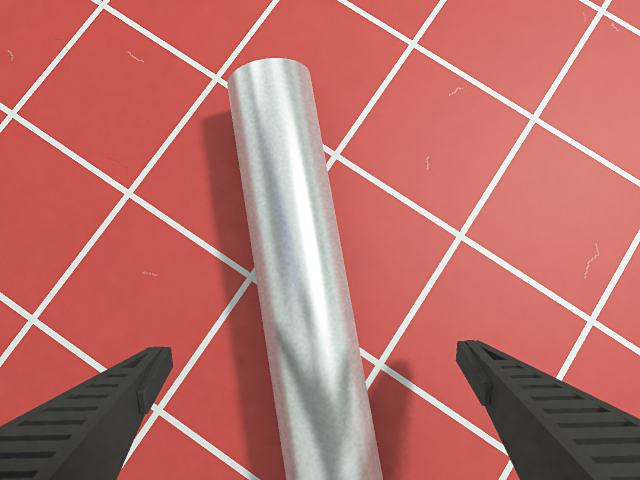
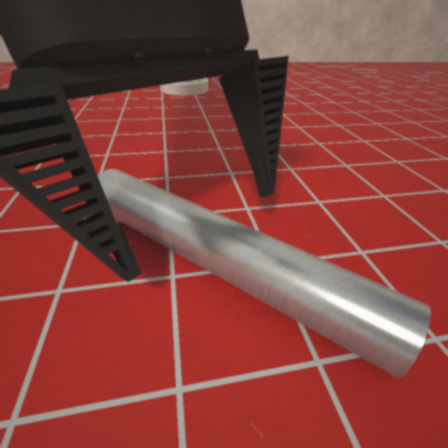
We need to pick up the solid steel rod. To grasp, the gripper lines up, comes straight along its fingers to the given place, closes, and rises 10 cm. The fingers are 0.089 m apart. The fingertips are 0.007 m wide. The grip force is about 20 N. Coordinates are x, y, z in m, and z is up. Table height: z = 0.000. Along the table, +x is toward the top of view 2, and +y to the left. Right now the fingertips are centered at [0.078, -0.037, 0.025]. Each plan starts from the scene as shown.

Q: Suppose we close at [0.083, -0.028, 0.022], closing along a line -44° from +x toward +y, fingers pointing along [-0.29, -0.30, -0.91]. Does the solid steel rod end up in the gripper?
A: No.

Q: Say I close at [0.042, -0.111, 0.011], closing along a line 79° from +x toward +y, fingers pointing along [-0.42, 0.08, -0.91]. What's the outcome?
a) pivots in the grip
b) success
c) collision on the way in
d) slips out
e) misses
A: c
